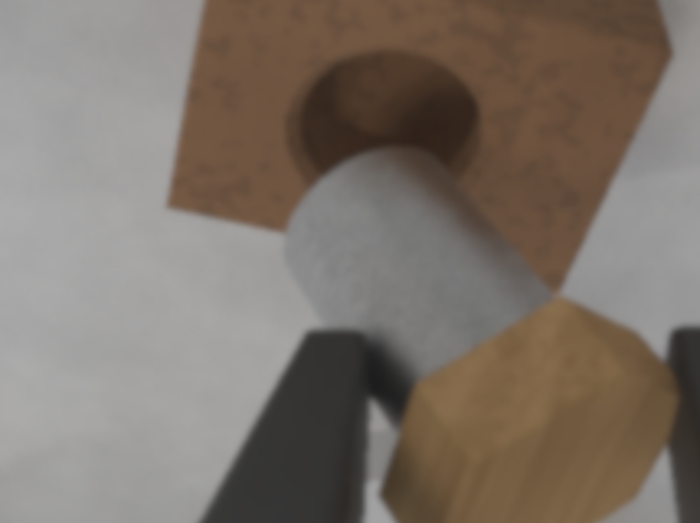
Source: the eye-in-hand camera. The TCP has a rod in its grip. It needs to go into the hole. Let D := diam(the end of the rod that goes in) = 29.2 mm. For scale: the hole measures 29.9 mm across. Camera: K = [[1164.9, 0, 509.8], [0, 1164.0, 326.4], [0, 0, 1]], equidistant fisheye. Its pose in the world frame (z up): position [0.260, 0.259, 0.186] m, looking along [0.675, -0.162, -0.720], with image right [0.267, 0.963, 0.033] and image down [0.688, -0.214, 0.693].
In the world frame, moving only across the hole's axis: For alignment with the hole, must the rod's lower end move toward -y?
No
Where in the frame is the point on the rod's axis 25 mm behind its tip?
(449,331)
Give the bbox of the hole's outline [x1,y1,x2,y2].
[298, 57, 482, 209]
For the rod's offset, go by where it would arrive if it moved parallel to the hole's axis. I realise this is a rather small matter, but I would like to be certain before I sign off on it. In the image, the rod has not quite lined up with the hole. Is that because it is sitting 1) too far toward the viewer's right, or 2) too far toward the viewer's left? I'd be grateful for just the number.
2
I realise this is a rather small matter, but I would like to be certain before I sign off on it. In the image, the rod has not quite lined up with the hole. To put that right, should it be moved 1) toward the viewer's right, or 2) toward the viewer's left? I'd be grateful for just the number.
1
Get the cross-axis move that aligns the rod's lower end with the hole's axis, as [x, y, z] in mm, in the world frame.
[-5.8, 4.8, 0.0]
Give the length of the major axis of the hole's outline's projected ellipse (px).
185
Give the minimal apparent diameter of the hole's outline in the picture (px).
151
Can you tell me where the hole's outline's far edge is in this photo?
(383,209)
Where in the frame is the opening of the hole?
(390,137)
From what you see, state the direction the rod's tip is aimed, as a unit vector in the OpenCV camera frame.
[-0.53, -0.66, 0.53]
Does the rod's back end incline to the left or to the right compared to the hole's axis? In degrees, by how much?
31° right
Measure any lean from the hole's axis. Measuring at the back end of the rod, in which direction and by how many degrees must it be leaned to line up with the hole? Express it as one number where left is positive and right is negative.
+31°
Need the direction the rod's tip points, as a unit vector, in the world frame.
[-0.24, -0.45, -0.86]
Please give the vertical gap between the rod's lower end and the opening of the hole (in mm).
13.6
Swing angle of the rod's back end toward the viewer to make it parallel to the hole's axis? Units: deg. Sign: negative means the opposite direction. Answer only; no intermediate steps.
3
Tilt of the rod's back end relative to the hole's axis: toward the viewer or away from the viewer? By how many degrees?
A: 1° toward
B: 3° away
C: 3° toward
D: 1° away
B
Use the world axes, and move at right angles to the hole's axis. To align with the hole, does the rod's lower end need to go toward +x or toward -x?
-x
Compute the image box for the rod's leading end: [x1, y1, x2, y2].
[283, 146, 450, 295]
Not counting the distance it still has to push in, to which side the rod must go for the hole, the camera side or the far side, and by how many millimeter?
To the camera side, 7.2 mm.
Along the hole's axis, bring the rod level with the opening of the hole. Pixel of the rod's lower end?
(374,171)
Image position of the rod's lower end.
(369,223)
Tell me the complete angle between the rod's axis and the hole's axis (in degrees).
31
